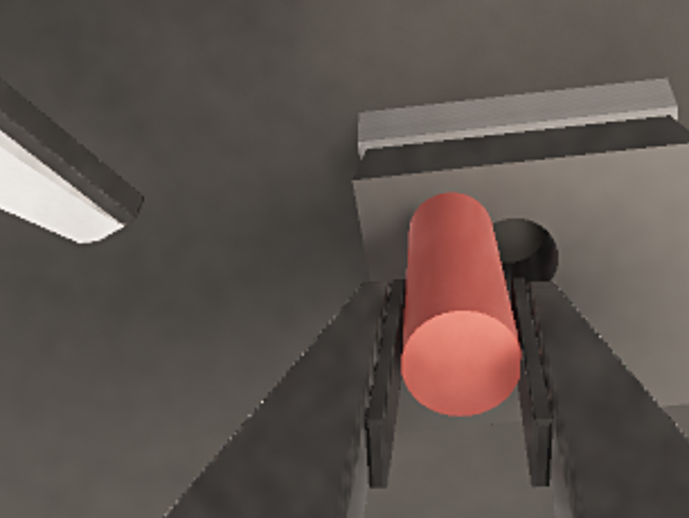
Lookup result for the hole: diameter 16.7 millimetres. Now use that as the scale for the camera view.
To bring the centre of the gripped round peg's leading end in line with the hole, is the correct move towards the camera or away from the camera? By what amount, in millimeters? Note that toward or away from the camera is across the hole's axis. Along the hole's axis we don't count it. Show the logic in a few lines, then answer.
Leading end at (451, 232), hole at (514, 259)
Gap along the axis ≈ 0.4 mm
Pushed straight in, it lands at (451, 231)
Its miss has a component of 33.5 px towards the camera
Scale that way ≈ 5.0 px/mm
Offset = 33.5 / 5.0 = 6.7 mm
Final answer: Away, 6.7 mm
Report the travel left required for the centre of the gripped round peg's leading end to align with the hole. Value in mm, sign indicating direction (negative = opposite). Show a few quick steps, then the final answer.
Leading end at (451, 232), hole at (514, 259)
Gap along the axis ≈ 0.4 mm
Pushed straight in, it lands at (451, 231)
Its miss has a component of 60.8 px left
Scale that way ≈ 5.37 px/mm
Offset = 60.8 / 5.37 = 11.3 mm
Final answer: -11.3
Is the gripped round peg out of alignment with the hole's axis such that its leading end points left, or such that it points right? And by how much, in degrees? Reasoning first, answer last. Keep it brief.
Leading end at (451, 232)
30 mm back along its center line: (457, 303)
If it were straight, that would be at (449, 303)
The difference has a component of 7.5 px right
At about 6.75 px/mm, that's 7.5 / 6.75 = 1.1 mm
Its tail end leans asin(1.1 / 30) = 2° that way, so its leading end points left
Final answer: Left, 2 deg
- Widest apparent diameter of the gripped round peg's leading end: 83 px
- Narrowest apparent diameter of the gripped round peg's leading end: 77 px
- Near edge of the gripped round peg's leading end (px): (447, 192)
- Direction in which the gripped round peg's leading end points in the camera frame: [-0.06, -0.40, 0.91]
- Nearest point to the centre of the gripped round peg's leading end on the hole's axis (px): (514, 260)
